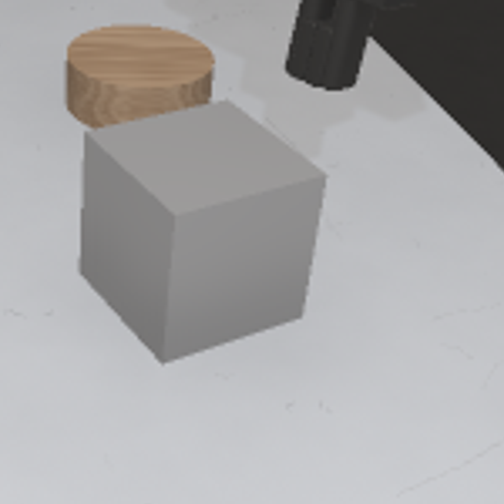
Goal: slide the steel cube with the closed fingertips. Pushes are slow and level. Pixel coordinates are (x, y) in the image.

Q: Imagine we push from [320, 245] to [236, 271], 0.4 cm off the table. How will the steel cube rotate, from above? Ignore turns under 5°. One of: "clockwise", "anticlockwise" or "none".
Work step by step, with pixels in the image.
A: In the image, it goes mostly left.
The center of mass is at [196, 226]. Projected to the push's height, it's at [190, 285].
The push's line passes through the center of mass.
Pushing left, through the center of mass, slides it with almost no turn.
Answer: none
